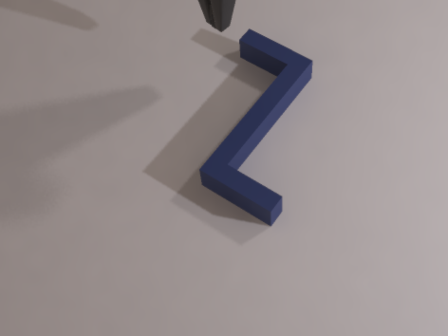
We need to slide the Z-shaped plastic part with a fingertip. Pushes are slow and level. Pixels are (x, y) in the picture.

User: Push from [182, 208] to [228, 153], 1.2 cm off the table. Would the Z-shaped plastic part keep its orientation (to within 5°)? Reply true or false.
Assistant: true
